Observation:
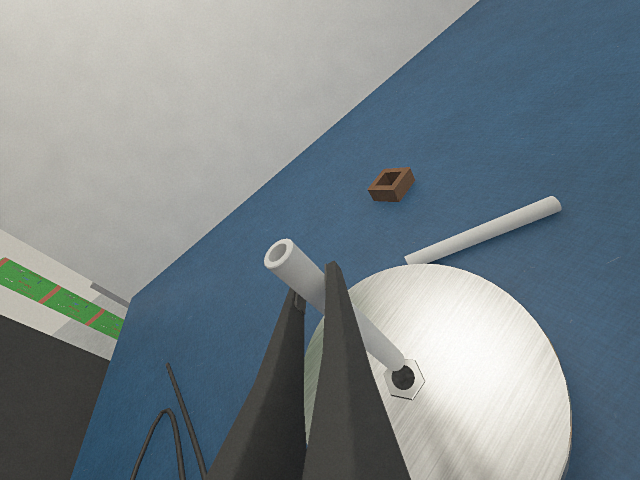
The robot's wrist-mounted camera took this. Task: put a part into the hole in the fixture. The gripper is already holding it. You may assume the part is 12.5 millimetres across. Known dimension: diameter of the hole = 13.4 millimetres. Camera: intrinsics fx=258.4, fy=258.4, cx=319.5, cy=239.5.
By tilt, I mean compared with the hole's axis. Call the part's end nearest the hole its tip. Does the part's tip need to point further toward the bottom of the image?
Yes
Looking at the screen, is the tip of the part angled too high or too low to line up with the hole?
Too high
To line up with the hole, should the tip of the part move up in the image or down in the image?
Down
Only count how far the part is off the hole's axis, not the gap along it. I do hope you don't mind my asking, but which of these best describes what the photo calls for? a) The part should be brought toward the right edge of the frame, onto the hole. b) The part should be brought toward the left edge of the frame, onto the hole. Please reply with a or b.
a
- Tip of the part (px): (394, 360)
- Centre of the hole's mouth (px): (402, 377)
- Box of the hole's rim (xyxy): [391, 364, 414, 390]
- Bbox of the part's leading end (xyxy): [384, 349, 404, 371]
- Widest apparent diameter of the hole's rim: 25 px
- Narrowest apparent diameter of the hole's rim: 23 px
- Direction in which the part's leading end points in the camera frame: [0.53, 0.61, 0.59]
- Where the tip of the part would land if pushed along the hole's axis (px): (395, 361)
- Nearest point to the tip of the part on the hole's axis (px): (401, 376)
